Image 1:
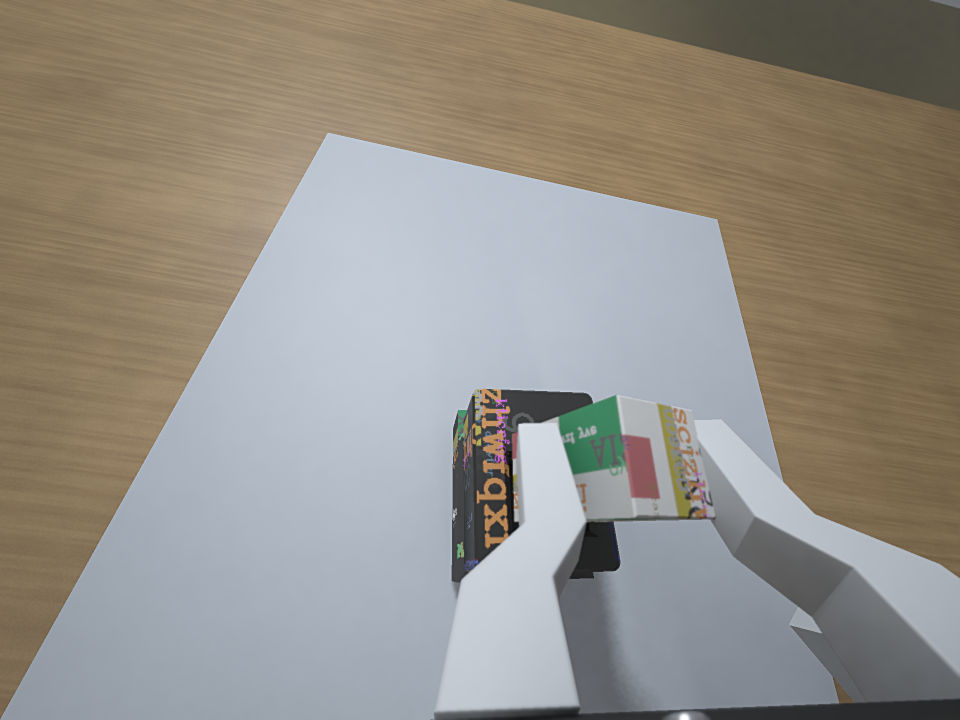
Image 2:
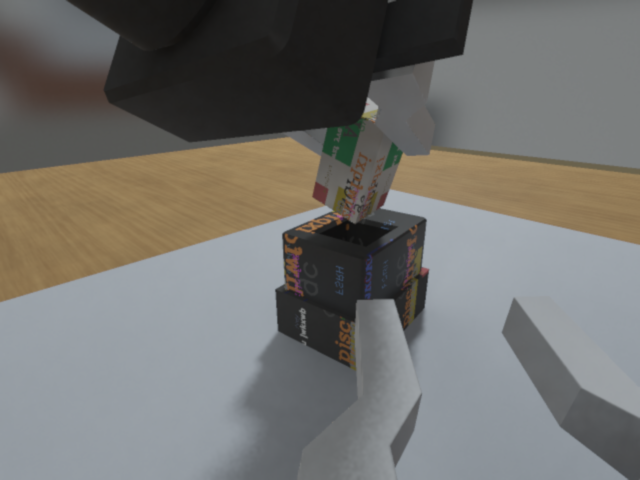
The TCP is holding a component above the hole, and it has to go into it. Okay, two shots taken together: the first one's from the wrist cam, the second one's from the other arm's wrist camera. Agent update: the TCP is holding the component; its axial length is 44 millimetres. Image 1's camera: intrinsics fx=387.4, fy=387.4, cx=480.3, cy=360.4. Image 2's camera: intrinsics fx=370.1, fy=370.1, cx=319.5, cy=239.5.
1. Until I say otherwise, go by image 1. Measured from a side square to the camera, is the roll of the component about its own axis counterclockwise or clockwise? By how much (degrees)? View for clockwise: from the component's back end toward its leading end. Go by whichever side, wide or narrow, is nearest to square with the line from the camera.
Clockwise, 11°

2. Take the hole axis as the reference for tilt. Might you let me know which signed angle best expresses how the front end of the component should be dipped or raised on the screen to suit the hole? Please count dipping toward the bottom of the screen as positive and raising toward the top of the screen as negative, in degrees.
+4°

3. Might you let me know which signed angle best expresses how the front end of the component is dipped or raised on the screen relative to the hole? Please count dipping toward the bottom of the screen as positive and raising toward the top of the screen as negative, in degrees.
-4°

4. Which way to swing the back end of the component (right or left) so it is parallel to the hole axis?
Left

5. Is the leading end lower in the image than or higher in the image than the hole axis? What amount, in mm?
Higher, 0.7 mm

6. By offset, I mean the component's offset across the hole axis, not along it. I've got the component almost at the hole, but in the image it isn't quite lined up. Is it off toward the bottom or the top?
top

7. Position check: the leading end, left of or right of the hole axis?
Left

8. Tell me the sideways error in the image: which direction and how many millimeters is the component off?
Left, 4.6 mm
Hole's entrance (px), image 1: (549, 488)
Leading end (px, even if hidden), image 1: (546, 478)
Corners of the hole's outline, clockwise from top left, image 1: (509, 449), (580, 450), (592, 530), (513, 531)
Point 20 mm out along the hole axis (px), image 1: (570, 475)
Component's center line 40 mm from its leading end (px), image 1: (654, 459)
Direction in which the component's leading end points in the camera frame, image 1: [-0.46, 0.35, 0.81]
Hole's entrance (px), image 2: (355, 228)
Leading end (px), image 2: (348, 202)
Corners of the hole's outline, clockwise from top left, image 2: (316, 231), (347, 216), (393, 226), (364, 244)
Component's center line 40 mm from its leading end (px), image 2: (372, 119)
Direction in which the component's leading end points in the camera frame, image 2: [-0.20, 0.77, 0.61]
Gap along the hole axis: 12.1 mm
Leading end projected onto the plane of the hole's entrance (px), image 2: (347, 226)
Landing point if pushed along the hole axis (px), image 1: (535, 486)
